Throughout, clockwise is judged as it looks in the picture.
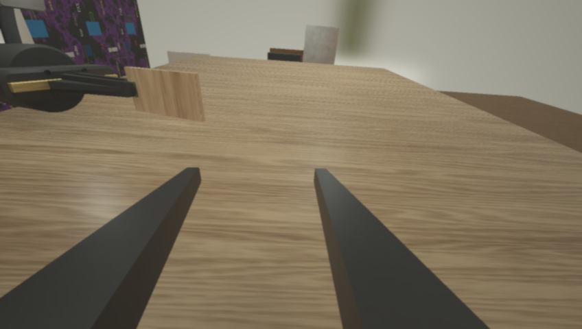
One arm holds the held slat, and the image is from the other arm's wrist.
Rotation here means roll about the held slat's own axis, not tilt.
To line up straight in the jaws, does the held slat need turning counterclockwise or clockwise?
clockwise
